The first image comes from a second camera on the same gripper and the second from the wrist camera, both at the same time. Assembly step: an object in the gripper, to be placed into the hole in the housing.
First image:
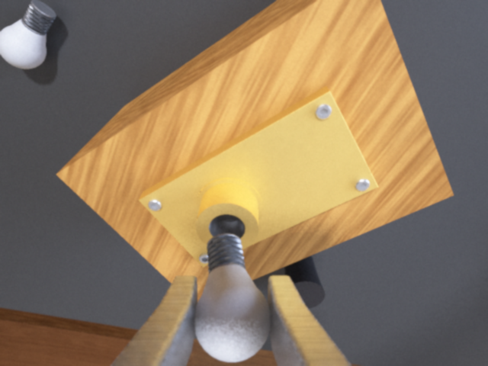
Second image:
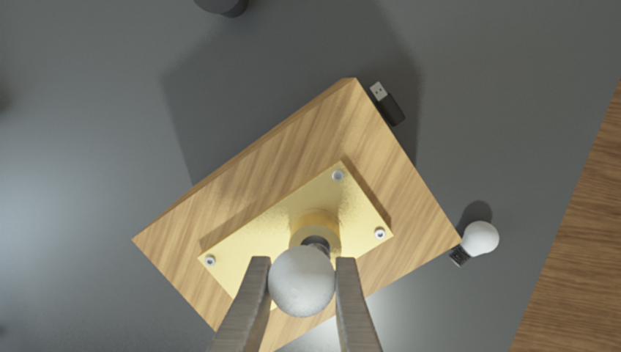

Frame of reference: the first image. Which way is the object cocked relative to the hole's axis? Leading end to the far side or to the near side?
Near side
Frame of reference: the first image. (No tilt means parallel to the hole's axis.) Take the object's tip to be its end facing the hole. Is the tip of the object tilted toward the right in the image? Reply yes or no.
no
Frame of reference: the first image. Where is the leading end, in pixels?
x=223, y=243
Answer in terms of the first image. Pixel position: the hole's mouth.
x=227, y=228
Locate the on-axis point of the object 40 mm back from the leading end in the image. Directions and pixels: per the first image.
x=236, y=351
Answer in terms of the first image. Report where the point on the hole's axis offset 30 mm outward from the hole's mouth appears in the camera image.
x=221, y=286
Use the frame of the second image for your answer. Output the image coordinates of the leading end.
x=316, y=257
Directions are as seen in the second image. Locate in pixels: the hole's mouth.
x=314, y=249
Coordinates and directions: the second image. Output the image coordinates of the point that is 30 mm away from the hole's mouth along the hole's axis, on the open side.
x=314, y=286
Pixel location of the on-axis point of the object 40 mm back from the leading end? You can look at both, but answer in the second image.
x=295, y=290
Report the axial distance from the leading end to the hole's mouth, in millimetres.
8.3 mm
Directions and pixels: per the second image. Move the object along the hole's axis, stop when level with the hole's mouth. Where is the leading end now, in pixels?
x=316, y=248
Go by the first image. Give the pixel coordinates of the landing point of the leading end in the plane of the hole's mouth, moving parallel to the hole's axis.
x=225, y=229
